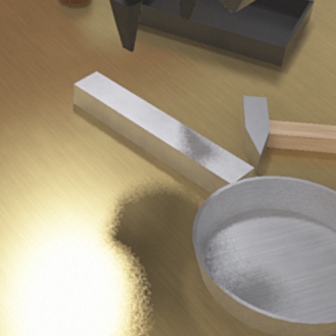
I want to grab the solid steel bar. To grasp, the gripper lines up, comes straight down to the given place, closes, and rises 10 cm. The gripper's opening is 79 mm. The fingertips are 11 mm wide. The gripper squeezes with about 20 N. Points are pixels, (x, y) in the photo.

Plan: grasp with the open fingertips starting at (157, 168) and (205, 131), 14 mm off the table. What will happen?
It swings in the fingers, since they grip too far from its center of mass.
